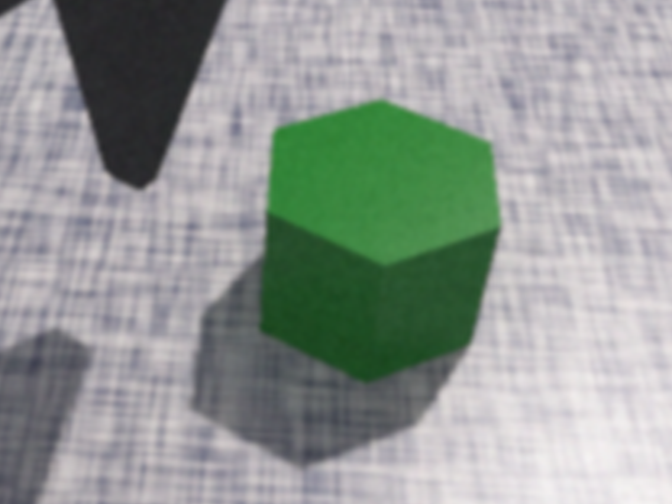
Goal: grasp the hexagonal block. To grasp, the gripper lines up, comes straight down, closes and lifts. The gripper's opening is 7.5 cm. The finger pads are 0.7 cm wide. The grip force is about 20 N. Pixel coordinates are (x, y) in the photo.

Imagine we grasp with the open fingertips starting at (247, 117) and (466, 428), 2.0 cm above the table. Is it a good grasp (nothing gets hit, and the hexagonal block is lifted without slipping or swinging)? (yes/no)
yes
